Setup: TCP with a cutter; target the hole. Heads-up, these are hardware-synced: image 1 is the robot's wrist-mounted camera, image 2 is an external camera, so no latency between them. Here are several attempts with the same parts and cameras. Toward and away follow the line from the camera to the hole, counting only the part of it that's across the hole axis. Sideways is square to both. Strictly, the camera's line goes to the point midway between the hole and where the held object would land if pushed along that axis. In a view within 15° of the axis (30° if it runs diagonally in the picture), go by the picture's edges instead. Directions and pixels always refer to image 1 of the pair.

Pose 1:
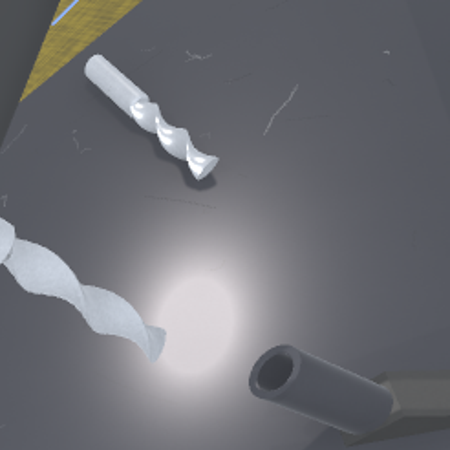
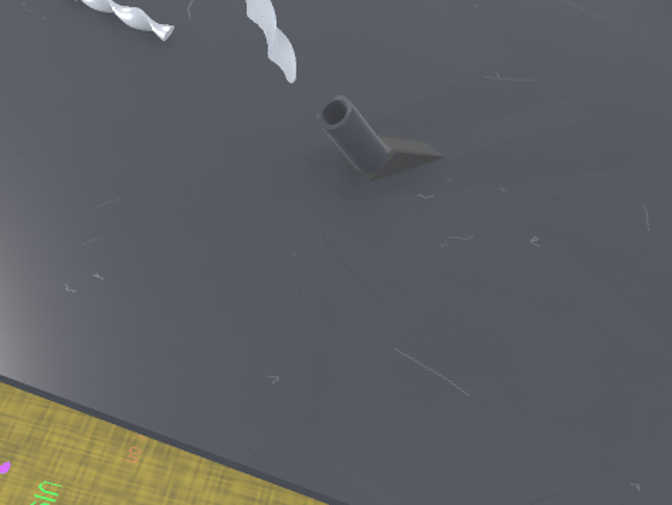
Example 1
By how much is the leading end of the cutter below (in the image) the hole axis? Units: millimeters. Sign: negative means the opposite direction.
3.3
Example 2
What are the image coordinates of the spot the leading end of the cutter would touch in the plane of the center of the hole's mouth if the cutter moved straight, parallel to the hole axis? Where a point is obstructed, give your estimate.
(263, 388)
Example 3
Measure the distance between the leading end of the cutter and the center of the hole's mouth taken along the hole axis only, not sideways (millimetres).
28.0 mm

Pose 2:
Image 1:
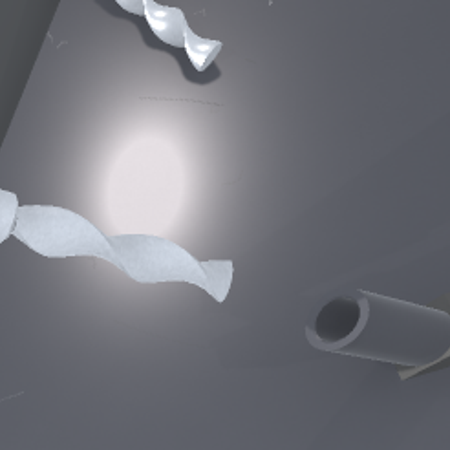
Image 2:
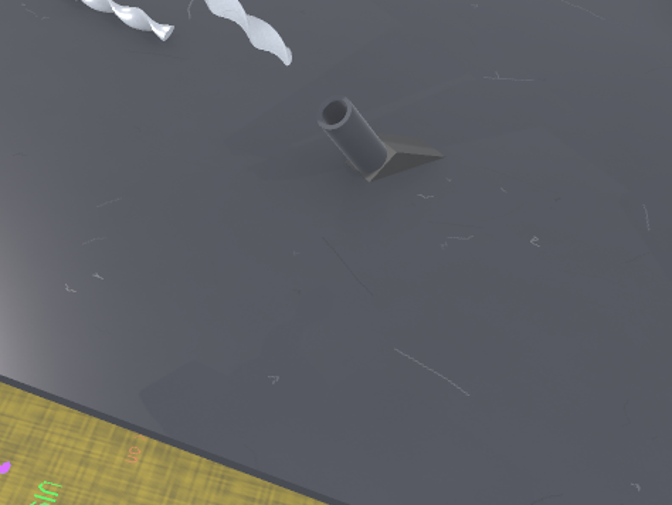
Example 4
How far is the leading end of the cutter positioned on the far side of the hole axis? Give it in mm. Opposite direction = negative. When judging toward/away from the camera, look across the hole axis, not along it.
2.0
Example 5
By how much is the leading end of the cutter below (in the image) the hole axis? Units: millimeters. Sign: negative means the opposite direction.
-1.9
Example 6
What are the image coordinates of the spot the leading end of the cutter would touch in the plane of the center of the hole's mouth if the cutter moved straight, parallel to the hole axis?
(330, 306)
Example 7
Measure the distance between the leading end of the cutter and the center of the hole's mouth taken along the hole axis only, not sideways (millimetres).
28.0 mm

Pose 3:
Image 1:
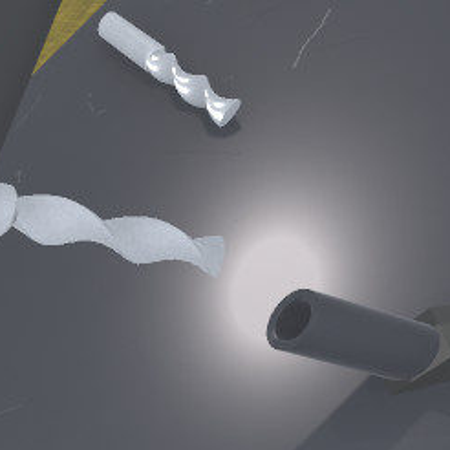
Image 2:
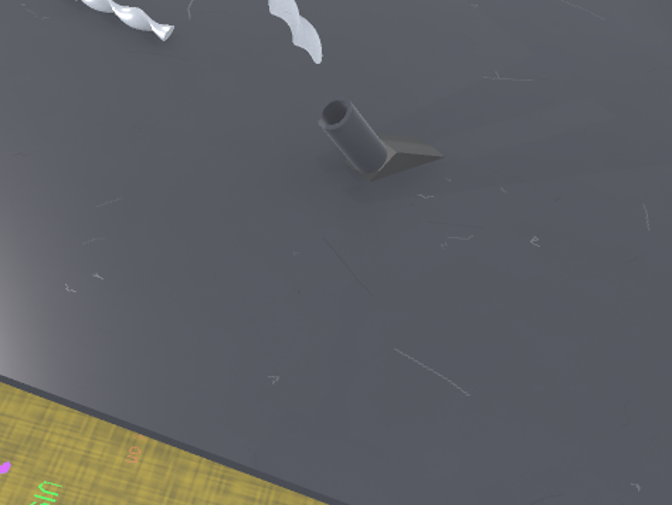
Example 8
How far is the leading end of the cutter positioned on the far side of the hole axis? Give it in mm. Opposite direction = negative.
-2.5
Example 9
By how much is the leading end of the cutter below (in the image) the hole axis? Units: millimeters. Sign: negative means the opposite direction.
-6.0
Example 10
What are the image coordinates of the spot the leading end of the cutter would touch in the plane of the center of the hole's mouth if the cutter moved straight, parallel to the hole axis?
(320, 287)
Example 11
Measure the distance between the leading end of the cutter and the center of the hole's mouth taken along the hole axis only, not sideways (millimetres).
21.6 mm

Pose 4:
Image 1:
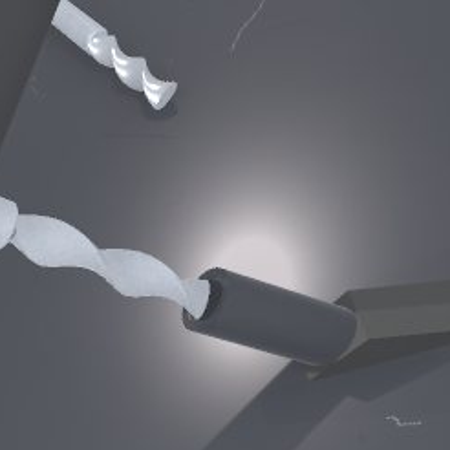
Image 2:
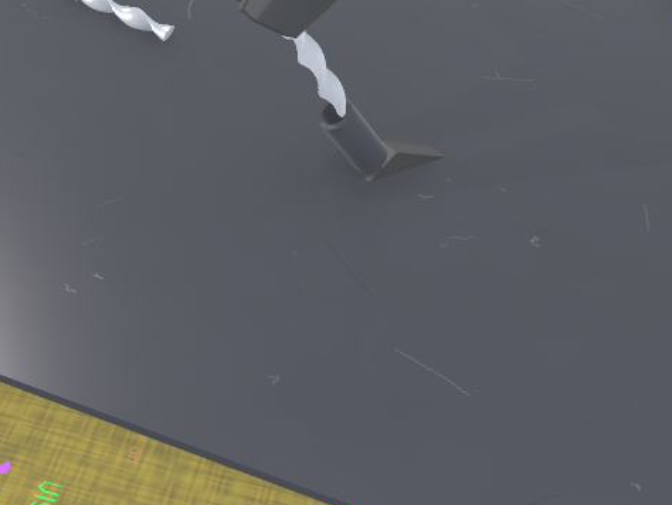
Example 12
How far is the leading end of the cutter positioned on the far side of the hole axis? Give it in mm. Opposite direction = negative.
-3.3
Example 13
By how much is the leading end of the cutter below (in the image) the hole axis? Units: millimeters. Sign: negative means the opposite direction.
0.1
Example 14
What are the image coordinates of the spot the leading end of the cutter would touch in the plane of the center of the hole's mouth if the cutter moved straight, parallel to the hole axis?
(215, 304)
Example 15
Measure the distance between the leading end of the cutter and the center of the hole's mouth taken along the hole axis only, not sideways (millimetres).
3.0 mm

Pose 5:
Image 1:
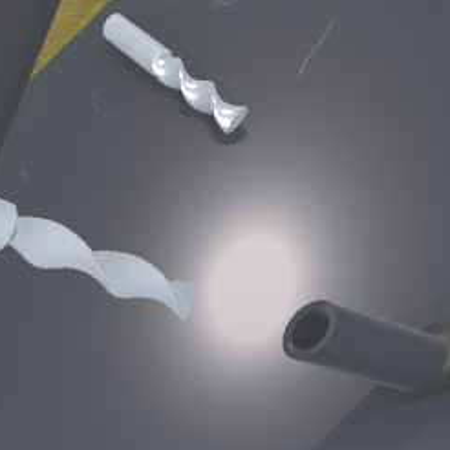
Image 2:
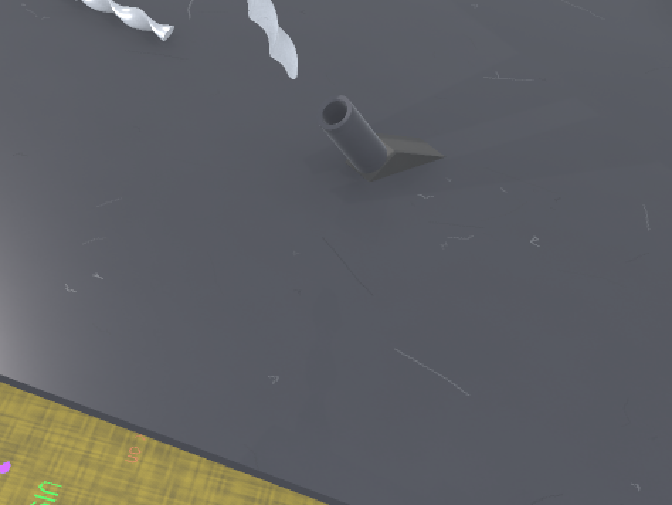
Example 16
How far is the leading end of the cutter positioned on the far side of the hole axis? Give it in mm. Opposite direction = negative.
0.8
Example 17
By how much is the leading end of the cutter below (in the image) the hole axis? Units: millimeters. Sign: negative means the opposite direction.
1.1
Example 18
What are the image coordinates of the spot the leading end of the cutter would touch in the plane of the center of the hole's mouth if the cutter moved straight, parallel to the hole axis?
(301, 335)
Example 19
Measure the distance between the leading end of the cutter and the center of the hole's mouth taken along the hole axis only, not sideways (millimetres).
26.3 mm
